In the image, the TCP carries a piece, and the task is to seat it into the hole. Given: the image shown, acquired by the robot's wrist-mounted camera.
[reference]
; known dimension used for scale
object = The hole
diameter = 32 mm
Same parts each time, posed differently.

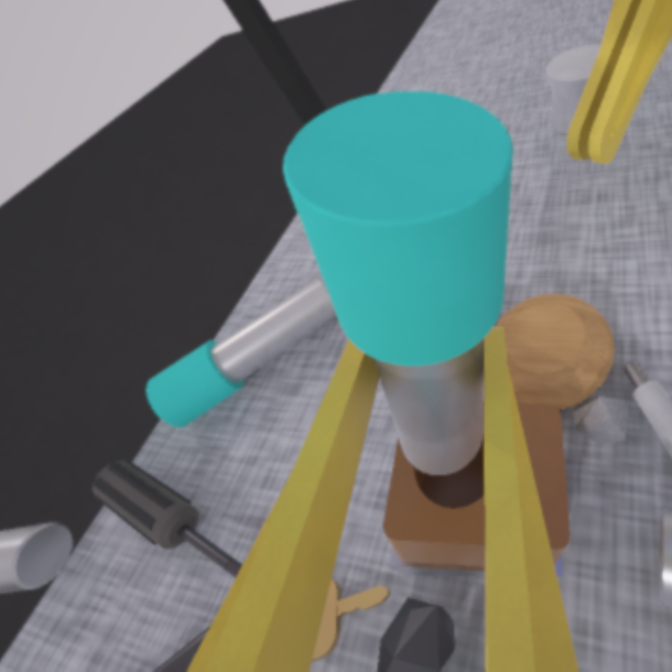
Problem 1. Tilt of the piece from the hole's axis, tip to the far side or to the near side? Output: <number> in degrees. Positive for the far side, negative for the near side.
0.0
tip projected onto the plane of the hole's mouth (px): [446, 461]

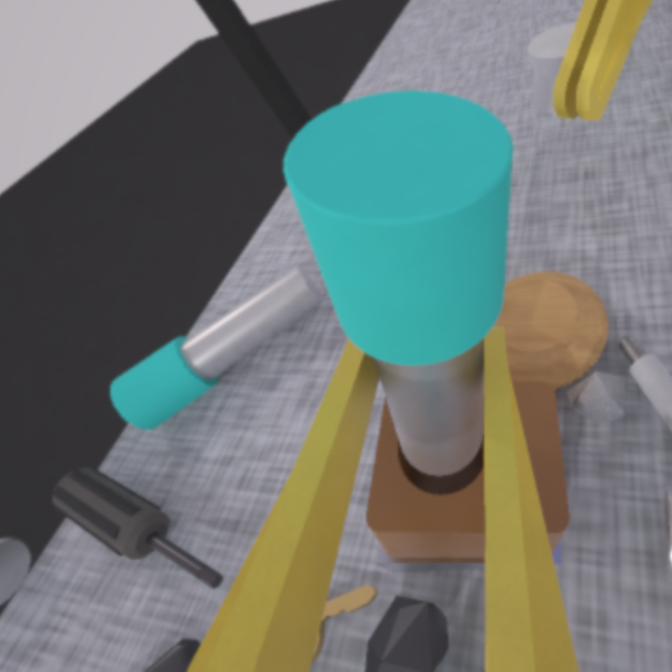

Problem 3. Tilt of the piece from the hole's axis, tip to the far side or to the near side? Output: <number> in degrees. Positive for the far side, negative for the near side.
0.0
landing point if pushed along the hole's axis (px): [443, 443]

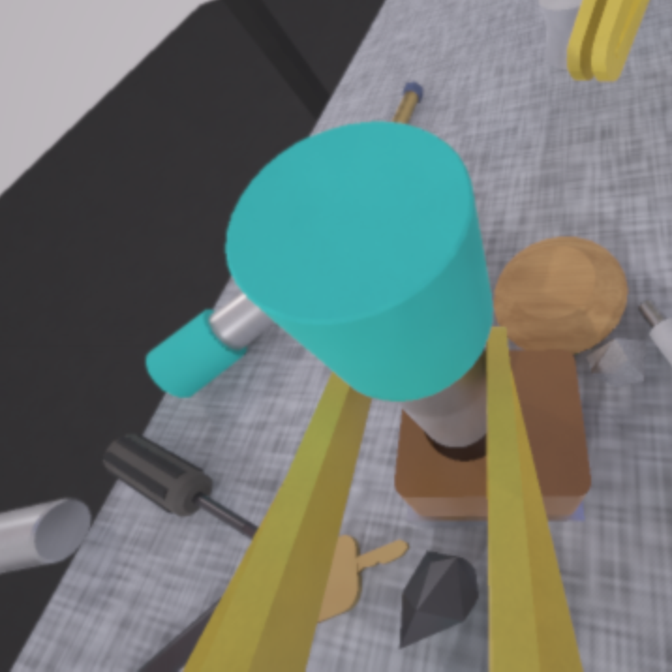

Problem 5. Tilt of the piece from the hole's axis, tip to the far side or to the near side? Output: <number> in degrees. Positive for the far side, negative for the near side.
4.5
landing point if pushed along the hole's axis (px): [459, 410]

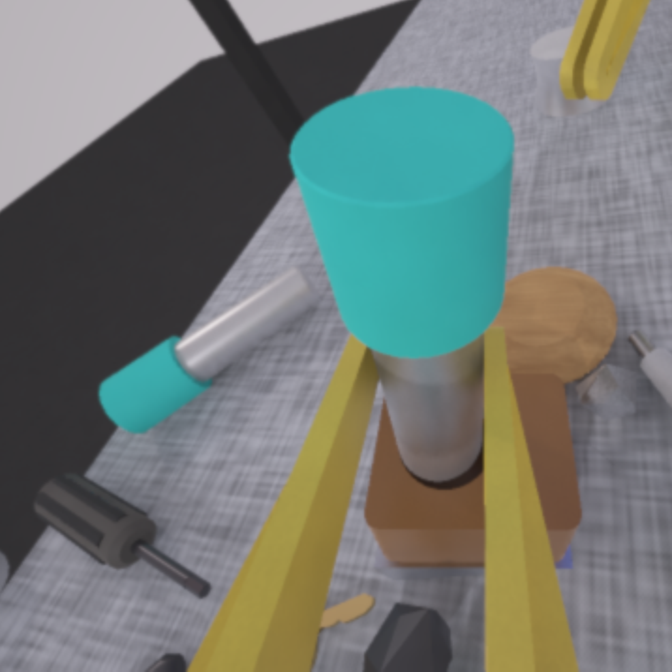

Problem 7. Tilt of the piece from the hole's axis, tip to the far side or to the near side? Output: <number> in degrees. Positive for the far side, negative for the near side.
0.2
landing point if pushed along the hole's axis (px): [440, 437]

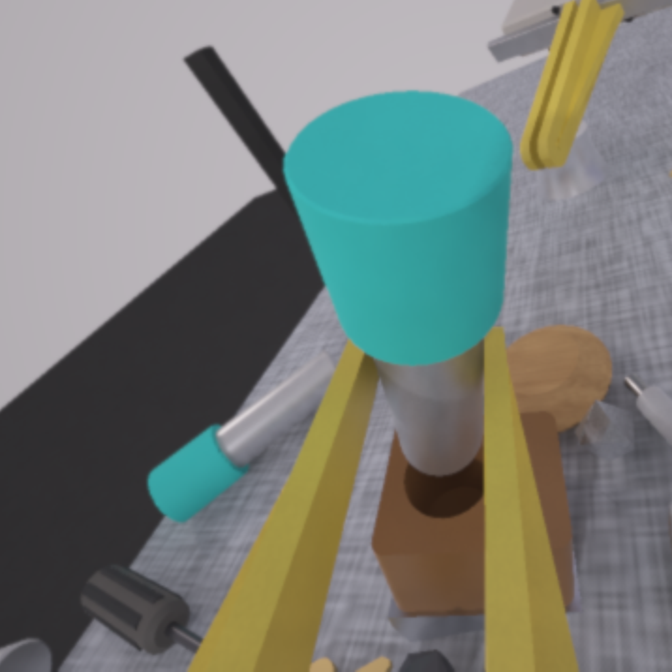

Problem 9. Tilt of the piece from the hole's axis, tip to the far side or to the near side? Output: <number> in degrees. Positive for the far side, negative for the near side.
17.0
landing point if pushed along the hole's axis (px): [452, 475]

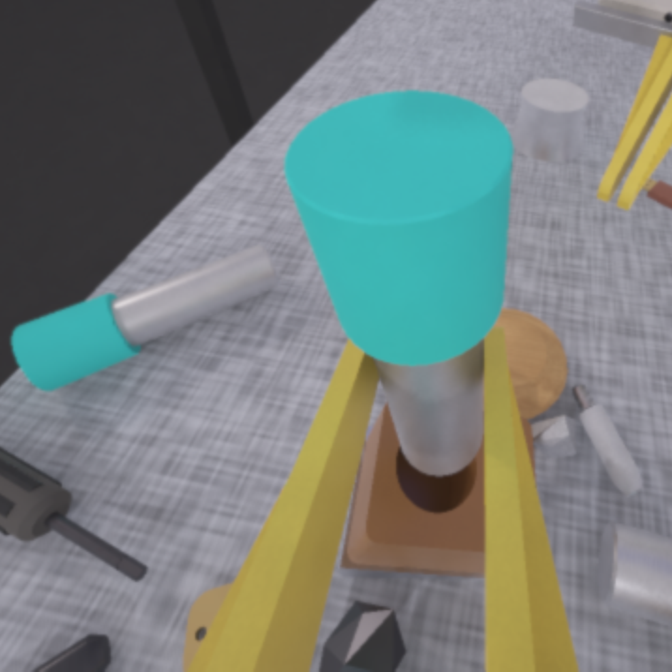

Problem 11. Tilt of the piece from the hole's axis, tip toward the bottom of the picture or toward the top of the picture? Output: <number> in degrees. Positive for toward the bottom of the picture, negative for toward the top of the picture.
0.2
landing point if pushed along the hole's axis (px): [418, 460]

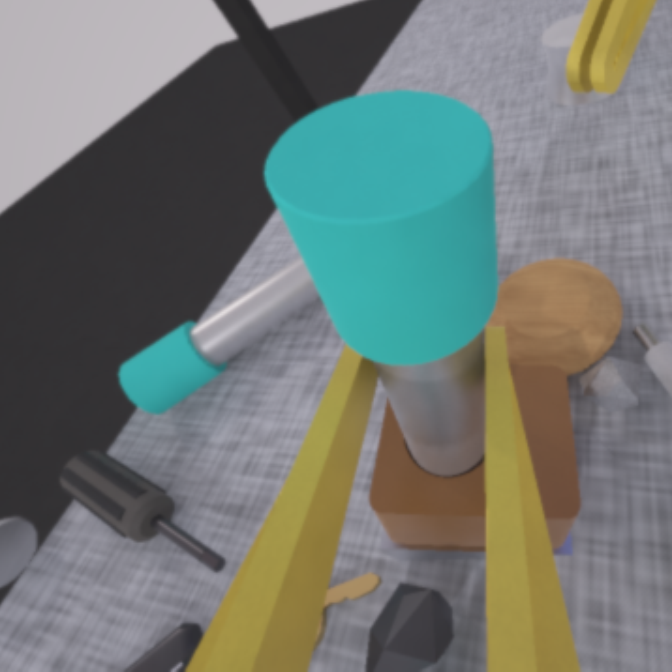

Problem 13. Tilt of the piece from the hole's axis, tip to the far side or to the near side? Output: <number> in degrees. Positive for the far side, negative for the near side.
0.0
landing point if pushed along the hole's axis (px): [449, 432]

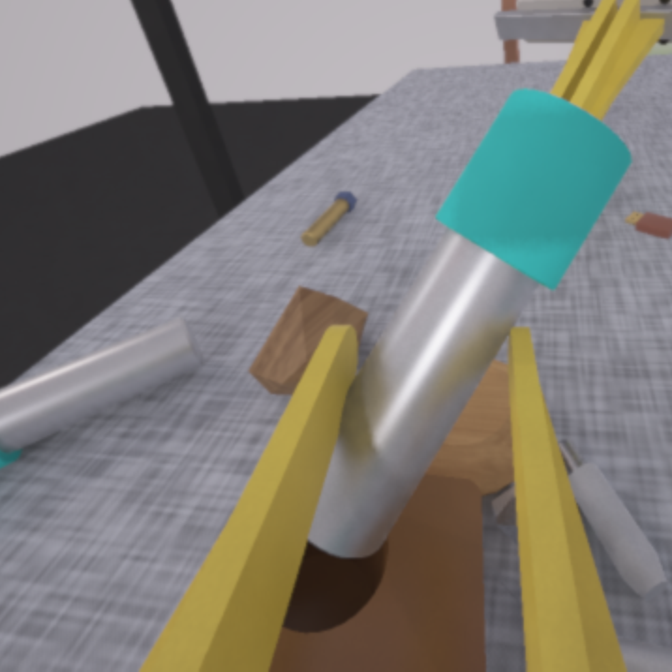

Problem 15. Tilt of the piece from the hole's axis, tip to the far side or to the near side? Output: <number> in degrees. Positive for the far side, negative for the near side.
-24.7
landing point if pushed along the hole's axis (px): [332, 534]
